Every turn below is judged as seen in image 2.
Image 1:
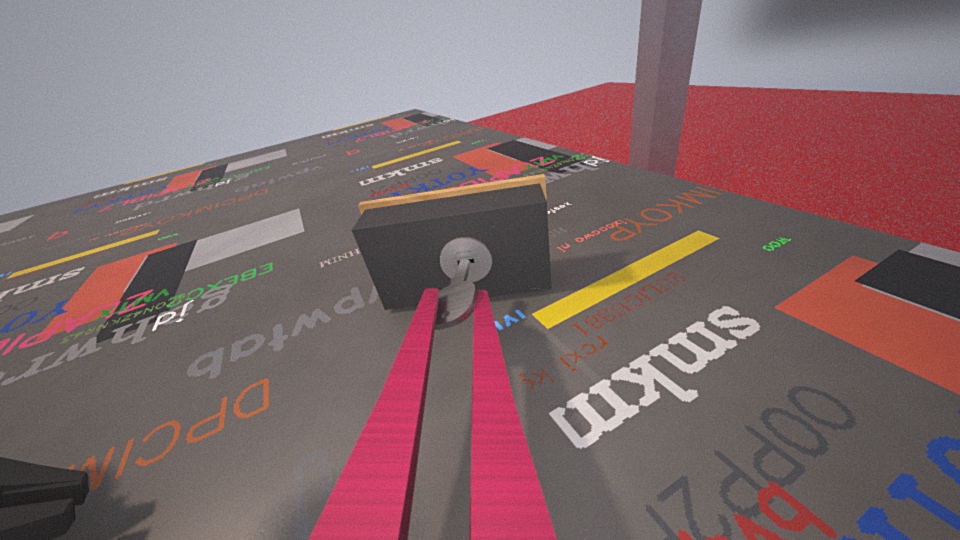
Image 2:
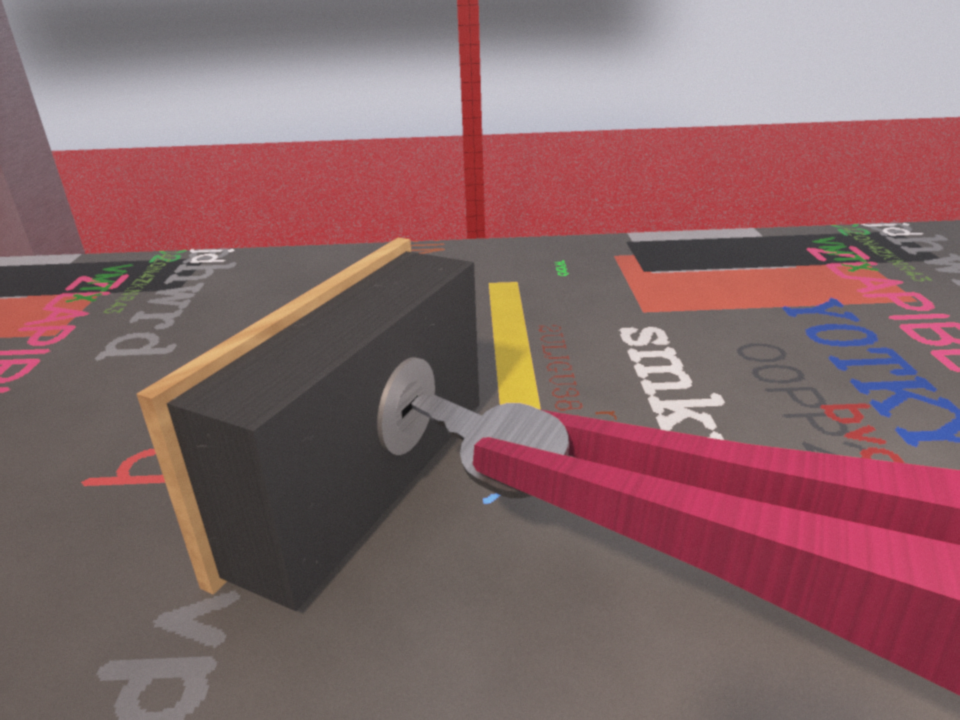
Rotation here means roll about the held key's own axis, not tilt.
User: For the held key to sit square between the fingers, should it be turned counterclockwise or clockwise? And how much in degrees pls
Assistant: 31° clockwise
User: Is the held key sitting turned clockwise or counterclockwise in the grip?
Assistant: Counterclockwise
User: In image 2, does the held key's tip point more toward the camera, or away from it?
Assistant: Away
